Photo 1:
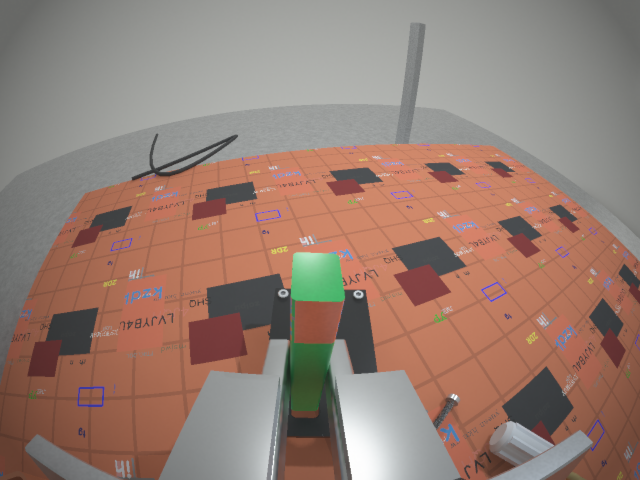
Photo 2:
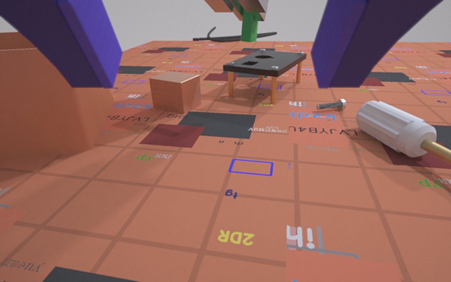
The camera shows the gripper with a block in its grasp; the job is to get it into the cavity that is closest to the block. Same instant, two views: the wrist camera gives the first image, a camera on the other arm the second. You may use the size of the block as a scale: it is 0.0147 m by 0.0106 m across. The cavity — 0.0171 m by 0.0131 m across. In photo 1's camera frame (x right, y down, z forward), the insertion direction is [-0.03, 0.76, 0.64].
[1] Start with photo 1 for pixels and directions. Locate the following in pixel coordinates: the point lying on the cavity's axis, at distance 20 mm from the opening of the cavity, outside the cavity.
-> (304, 388)
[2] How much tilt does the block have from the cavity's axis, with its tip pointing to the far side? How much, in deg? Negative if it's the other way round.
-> -4
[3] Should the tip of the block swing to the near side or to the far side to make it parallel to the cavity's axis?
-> far side
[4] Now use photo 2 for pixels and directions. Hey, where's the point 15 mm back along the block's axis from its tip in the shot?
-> (250, 24)
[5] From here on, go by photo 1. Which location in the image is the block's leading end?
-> (304, 394)
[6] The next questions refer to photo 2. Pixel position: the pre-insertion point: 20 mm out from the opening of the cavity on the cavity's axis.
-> (250, 42)
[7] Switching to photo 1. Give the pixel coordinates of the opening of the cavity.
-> (305, 400)
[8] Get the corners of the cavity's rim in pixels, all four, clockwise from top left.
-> (292, 384), (318, 385), (318, 417), (290, 416)
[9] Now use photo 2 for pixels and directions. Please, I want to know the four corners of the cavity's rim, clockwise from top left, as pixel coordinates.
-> (239, 64), (247, 60), (259, 62), (251, 65)
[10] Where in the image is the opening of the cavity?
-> (249, 63)
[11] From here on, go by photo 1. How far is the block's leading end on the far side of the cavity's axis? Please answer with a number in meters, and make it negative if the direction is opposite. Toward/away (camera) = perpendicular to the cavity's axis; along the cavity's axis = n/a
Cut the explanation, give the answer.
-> -0.003
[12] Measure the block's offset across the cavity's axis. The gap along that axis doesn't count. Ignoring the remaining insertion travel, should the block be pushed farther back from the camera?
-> Yes.
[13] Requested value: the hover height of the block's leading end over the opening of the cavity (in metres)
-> 0.021 m
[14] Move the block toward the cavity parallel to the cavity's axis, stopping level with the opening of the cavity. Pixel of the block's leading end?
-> (304, 406)
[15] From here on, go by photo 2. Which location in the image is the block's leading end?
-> (248, 41)
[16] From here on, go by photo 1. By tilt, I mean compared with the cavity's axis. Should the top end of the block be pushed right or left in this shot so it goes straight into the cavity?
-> Left.
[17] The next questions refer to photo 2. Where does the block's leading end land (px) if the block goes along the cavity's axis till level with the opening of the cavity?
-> (248, 63)
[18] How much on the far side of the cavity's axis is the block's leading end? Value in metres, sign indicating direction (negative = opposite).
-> -0.003
